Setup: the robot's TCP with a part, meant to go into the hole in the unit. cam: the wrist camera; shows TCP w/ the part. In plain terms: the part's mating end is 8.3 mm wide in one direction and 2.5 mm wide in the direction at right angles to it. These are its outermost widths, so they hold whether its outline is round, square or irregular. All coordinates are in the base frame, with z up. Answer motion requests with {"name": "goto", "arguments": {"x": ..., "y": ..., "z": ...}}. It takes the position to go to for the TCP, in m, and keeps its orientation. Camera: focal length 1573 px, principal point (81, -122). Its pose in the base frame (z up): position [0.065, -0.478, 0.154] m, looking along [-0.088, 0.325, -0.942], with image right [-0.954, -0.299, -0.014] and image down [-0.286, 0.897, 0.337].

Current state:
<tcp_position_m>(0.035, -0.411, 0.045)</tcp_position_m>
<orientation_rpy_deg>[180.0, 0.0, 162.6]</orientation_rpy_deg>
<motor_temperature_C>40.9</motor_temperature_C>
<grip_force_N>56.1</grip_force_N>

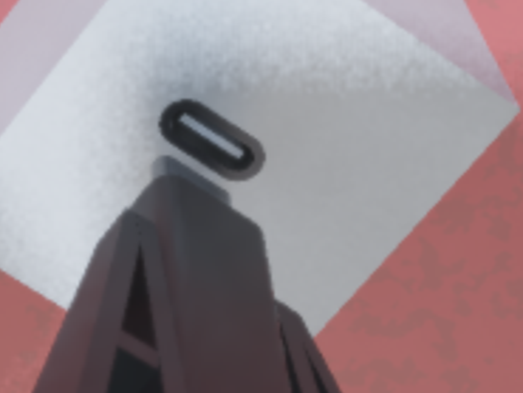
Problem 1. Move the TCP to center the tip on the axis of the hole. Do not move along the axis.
{"name": "goto", "arguments": {"x": 0.034, "y": -0.415, "z": 0.045}}
